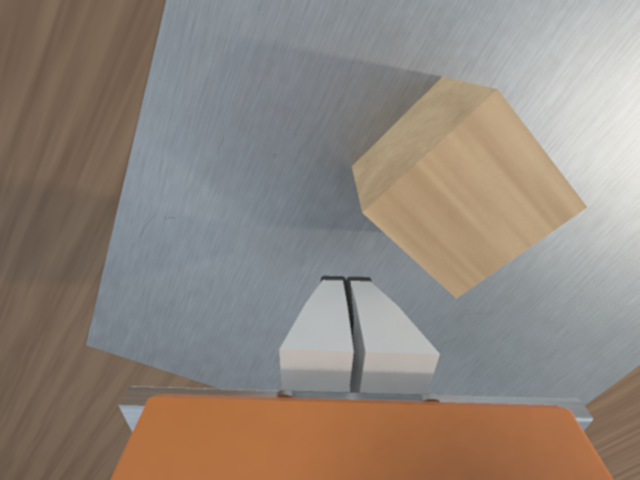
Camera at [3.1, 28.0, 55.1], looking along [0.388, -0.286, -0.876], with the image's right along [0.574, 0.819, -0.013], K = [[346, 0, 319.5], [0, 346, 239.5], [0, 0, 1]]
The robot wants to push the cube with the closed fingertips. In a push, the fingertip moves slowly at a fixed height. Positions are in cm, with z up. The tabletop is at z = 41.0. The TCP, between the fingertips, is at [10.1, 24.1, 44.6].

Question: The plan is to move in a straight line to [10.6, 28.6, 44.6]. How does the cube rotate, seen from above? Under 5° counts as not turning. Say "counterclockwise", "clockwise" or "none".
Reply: counterclockwise

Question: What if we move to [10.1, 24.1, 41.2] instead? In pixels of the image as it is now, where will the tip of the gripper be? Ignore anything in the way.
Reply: [341, 245]

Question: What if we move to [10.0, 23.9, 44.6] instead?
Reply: [340, 291]
